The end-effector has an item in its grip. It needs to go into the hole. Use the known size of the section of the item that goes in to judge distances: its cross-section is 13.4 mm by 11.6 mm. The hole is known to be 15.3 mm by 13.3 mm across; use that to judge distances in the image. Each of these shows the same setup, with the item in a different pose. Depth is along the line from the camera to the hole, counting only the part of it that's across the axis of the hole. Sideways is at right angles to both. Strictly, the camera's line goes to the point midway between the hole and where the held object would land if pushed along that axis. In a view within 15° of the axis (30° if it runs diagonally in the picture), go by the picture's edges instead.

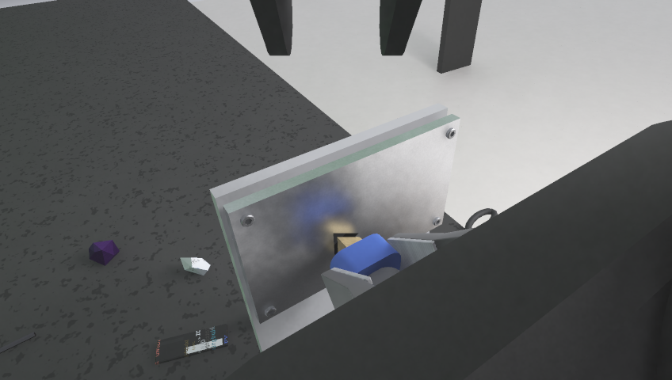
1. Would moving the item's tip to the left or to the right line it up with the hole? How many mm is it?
0.0 mm
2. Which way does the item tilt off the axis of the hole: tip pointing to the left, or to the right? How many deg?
0°
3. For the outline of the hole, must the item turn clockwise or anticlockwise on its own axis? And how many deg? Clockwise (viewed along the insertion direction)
0°
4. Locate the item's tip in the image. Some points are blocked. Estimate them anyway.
(344, 243)
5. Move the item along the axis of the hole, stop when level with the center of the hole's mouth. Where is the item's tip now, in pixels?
(342, 241)
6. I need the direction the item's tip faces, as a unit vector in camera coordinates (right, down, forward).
[-0.54, -0.51, 0.67]

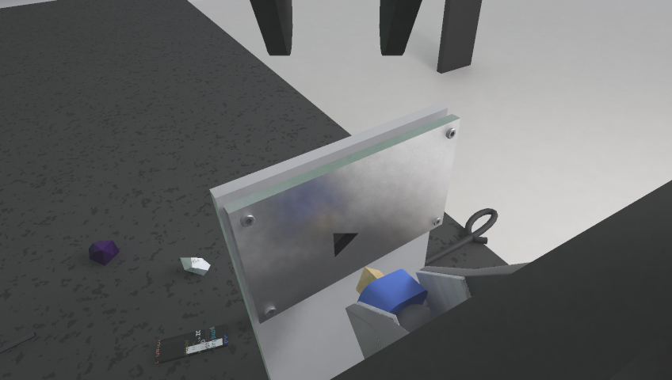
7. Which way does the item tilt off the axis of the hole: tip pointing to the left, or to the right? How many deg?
2° left
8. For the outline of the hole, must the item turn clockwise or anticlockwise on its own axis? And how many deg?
18° anticlockwise
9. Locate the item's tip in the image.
(366, 275)
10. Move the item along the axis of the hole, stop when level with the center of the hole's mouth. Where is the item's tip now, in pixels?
(343, 250)
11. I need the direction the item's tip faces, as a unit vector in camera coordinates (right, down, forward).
[-0.61, -0.54, 0.58]

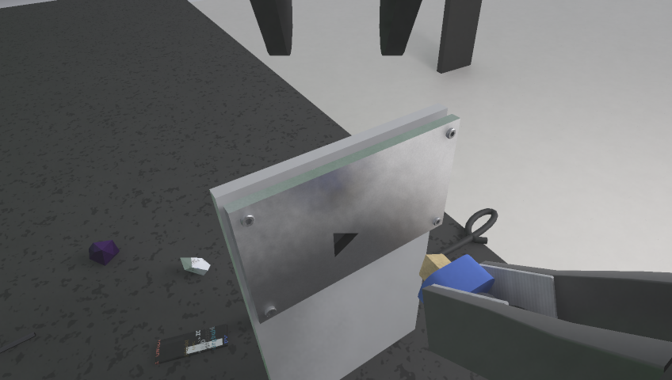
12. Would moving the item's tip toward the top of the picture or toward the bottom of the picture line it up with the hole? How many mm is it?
19.7 mm down
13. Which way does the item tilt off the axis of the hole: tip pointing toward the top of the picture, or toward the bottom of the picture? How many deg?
4° up
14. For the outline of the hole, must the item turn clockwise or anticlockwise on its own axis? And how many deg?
3° anticlockwise
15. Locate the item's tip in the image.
(428, 260)
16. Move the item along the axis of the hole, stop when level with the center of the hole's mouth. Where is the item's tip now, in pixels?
(383, 220)
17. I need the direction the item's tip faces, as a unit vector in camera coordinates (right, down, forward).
[-0.54, -0.59, 0.60]

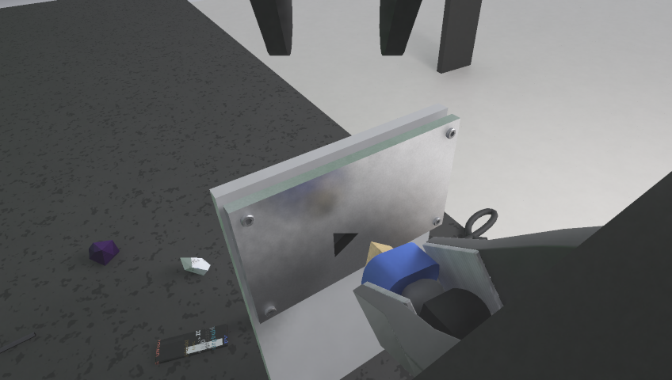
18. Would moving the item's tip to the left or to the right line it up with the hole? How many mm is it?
7.1 mm left
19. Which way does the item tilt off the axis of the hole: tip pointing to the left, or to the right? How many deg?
0°
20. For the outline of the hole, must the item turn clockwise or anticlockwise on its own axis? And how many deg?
11° anticlockwise
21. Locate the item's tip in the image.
(375, 251)
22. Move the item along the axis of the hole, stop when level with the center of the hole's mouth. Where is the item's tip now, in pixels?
(348, 224)
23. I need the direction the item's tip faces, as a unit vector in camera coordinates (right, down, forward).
[-0.54, -0.51, 0.67]

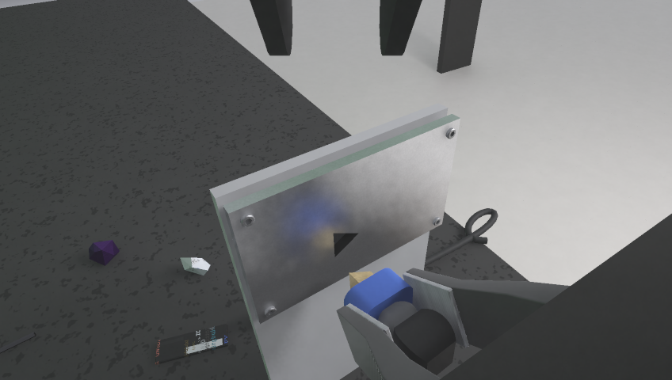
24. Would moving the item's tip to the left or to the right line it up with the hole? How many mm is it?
6.5 mm right
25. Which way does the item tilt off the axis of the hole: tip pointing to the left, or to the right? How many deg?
3° left
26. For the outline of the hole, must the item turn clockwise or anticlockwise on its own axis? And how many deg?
0°
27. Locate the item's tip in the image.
(356, 278)
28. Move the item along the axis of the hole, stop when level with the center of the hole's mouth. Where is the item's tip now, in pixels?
(342, 262)
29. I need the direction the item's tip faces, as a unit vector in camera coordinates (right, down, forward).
[-0.56, -0.44, 0.70]

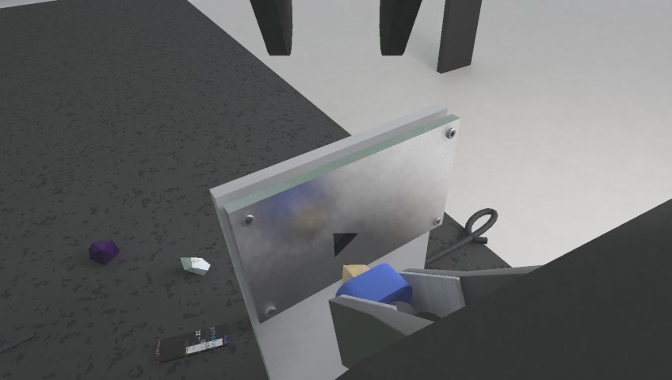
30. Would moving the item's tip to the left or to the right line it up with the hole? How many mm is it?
6.2 mm right
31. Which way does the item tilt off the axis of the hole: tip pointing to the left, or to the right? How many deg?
0°
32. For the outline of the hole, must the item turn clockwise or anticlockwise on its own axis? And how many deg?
4° anticlockwise
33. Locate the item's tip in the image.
(350, 272)
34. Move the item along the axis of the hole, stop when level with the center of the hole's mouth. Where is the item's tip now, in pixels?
(328, 246)
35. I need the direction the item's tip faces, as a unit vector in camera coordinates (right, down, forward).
[-0.54, -0.51, 0.67]
